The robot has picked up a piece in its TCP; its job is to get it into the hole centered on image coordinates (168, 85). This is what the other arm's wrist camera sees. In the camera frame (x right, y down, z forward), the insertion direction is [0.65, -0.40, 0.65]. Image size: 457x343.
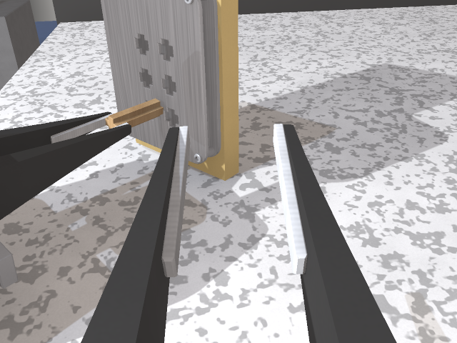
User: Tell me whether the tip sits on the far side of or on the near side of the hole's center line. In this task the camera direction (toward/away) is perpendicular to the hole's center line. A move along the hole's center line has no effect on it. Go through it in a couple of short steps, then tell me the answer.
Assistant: Tip at (157, 107), hole at (168, 85)
Gap along the axis ≈ 1.9 mm
Pushed straight in, it lands at (160, 106)
Its miss has a component of 15.1 px to the far side
Scale that way ≈ 1.08 px/mm
Offset = 15.1 / 1.08 = 14.0 mm
Final answer: Far side
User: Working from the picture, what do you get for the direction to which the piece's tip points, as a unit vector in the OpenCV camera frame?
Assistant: [0.66, -0.39, 0.65]
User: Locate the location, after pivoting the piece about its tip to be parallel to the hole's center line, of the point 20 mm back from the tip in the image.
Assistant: (130, 118)
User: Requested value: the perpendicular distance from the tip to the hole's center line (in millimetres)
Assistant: 16.6
